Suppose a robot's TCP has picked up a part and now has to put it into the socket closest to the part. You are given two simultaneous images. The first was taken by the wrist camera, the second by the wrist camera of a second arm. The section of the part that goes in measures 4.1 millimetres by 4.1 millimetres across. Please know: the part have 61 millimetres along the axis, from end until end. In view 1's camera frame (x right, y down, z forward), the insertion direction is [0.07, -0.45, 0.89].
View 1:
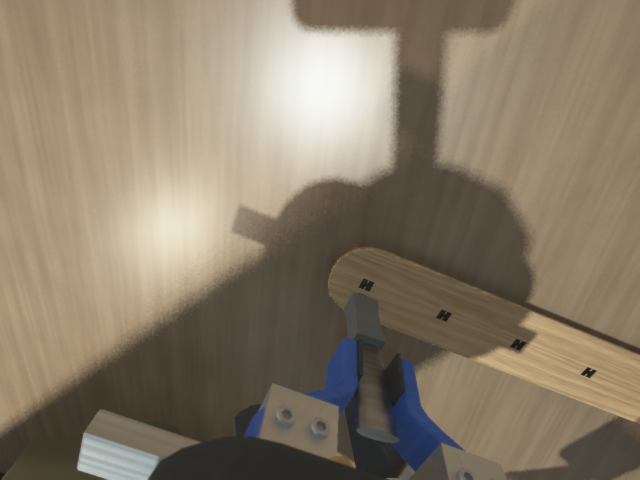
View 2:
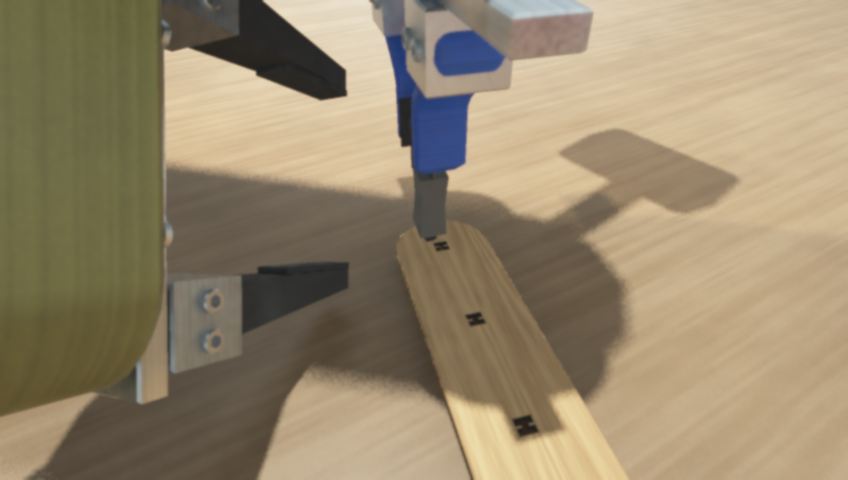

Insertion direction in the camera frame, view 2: [0.01, 0.79, 0.62]

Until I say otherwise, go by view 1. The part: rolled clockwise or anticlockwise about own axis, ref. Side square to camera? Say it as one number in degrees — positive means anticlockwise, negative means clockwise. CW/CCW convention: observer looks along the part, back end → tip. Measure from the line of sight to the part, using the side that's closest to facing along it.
-31.2

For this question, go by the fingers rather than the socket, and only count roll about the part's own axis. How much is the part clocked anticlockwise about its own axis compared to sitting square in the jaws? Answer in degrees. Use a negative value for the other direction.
0.0

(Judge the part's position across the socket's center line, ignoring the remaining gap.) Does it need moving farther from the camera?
No.

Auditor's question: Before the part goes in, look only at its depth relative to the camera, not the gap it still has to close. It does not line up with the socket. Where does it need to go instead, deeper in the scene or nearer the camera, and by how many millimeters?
Nearer the camera, 3 mm
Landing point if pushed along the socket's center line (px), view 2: (429, 245)
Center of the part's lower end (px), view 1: (359, 295)
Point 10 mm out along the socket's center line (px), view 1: (367, 299)
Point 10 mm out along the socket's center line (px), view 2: (441, 222)
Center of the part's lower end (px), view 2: (429, 239)
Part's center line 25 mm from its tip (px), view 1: (365, 340)

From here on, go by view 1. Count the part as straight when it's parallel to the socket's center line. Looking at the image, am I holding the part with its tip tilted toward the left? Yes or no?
Yes

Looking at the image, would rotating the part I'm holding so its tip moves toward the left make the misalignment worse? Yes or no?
Yes
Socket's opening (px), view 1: (366, 285)

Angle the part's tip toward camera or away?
away

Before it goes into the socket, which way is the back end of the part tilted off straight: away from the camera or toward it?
The back end is tilted 2.2° away from the camera.

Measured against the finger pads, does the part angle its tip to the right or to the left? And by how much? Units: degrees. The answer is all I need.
4.4° left
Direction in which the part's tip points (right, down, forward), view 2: [0.00, 0.74, 0.68]
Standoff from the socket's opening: 3 mm
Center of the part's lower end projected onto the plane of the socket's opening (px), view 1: (359, 291)
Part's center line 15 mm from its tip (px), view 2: (429, 204)
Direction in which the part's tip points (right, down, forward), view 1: [0.01, -0.48, 0.88]
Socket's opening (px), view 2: (441, 246)
